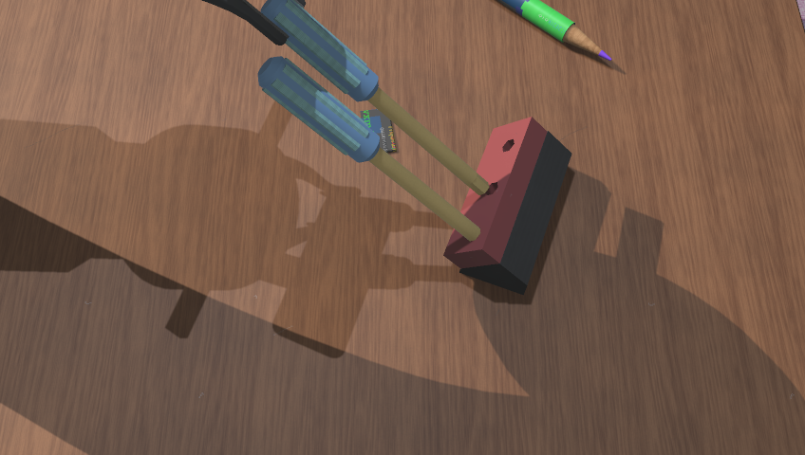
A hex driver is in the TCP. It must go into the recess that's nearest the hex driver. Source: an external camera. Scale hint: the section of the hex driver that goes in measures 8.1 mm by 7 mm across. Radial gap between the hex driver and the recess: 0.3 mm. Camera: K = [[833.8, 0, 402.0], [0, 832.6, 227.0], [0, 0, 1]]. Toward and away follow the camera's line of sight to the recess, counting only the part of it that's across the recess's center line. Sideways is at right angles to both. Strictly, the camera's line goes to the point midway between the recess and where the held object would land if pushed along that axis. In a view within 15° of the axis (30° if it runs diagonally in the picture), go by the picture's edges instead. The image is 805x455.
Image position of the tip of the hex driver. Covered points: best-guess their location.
x=484, y=189
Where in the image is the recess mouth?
x=491, y=188
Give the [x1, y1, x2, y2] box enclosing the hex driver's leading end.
[479, 184, 489, 194]
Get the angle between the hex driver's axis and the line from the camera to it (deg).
61
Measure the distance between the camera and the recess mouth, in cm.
42.2 cm
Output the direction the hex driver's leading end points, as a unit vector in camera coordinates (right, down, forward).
[0.70, 0.55, 0.45]
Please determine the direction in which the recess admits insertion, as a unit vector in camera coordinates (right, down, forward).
[0.70, 0.53, 0.47]
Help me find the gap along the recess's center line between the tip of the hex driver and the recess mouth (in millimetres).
1.0
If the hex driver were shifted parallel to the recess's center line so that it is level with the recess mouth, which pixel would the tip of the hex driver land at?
x=485, y=190
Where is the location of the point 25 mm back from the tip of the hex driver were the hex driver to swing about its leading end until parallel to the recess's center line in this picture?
x=450, y=161
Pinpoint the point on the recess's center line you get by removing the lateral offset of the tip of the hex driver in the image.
x=490, y=187
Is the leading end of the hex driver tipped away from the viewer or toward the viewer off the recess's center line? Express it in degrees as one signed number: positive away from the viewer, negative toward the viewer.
-1
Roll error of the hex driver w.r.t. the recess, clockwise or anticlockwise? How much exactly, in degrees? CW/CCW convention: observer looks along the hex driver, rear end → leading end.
Unclear from this view: probably between 1° anticlockwise and 30° anticlockwise. I'd look again from closer, or from another side.
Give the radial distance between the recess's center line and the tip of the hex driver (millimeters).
4.4
